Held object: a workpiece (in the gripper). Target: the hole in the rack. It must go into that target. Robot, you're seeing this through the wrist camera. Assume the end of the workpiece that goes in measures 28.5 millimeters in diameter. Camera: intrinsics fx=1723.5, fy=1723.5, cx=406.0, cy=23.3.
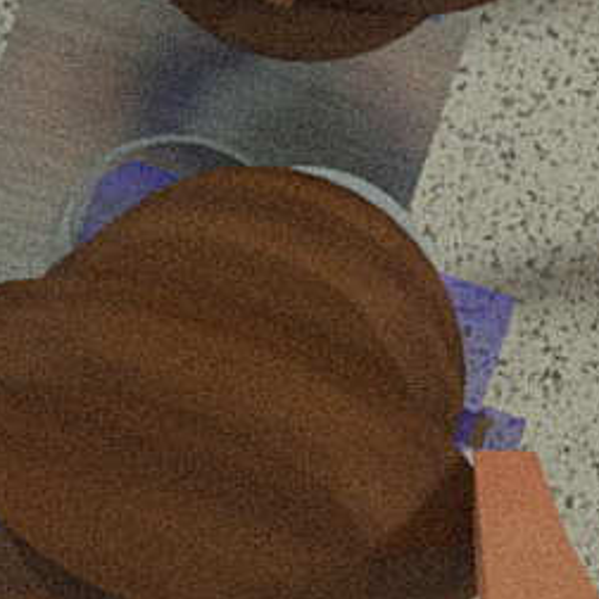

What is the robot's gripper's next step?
Tilt the workpiece's back end 11.2 degrees right, pivoting on its tip. Move the workpiece 15.7 mm left and 2.7 mm down in the image. Then guide it straight in.
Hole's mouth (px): (174, 259)
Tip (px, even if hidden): (309, 297)
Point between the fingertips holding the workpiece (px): (218, 477)
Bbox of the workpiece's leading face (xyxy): [184, 170, 436, 421]
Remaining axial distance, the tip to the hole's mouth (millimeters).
Can't tell exactly when looking along the axis: roughly 24 to 46 mm. A side view would settle it.
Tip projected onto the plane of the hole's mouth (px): (304, 235)
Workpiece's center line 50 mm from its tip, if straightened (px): (322, 468)
